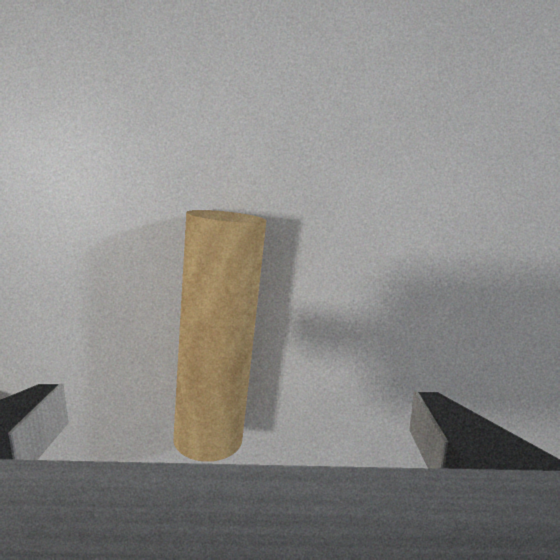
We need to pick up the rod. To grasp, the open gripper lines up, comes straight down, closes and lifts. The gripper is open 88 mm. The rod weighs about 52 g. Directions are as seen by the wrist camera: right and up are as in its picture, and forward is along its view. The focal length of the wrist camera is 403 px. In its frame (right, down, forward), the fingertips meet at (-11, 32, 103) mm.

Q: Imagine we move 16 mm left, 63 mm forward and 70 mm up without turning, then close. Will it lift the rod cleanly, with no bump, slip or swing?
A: No
